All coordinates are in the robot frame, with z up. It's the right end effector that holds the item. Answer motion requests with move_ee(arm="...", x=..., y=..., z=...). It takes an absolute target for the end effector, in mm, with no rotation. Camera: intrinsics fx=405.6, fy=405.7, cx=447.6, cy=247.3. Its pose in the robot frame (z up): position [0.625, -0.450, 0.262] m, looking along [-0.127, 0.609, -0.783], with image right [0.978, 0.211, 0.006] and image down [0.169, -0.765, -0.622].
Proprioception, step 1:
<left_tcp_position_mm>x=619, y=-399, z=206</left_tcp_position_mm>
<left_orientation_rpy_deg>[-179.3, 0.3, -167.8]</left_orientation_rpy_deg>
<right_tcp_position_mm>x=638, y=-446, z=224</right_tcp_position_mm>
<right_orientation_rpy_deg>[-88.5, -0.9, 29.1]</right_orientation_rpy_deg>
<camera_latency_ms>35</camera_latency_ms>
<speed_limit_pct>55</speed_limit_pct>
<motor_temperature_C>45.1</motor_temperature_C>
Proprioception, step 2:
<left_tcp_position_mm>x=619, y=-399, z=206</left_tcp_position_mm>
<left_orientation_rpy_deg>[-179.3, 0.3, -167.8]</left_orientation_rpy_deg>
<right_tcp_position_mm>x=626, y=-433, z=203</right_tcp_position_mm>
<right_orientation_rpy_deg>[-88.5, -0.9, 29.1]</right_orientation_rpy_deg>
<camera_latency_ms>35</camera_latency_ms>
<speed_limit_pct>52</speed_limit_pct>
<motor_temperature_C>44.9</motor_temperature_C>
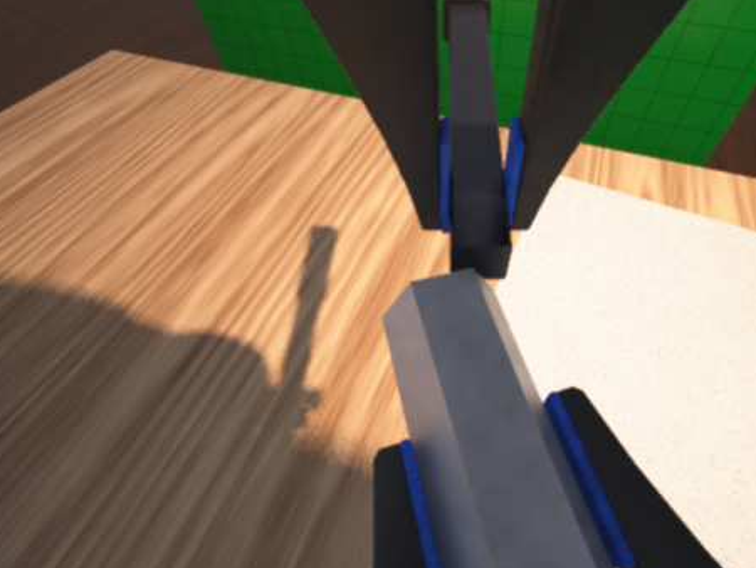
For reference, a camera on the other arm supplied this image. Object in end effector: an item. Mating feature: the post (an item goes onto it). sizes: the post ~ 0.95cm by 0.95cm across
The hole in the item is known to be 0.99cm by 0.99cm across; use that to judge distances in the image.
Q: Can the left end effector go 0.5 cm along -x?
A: move_ee(arm="left", x=614, y=-399, z=206)

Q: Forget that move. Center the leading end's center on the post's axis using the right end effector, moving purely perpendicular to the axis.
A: move_ee(arm="right", x=632, y=-432, z=210)

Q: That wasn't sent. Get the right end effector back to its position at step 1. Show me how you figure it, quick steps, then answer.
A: Now at x=626, y=-433, z=203
Move by x=12, y=-13, z=21
x: 626 + 12 = 638
y: -433 - 13 = -446
z: 203 + 21 = 224
Final answer: move_ee(arm="right", x=638, y=-446, z=224)
